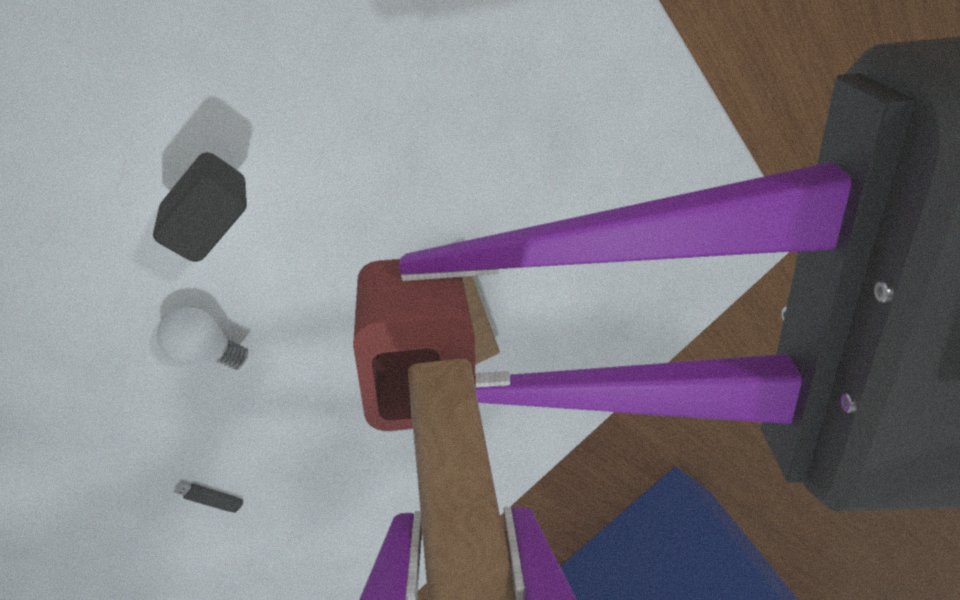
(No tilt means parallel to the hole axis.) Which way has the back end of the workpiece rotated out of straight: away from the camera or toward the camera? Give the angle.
Away from the camera, 8.2°

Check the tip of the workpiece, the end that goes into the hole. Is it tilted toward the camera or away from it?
Toward the camera

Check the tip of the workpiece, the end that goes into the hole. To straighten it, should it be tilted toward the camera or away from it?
Away from it

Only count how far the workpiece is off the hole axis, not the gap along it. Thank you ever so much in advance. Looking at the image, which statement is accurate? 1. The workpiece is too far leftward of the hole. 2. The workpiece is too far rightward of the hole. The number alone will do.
2
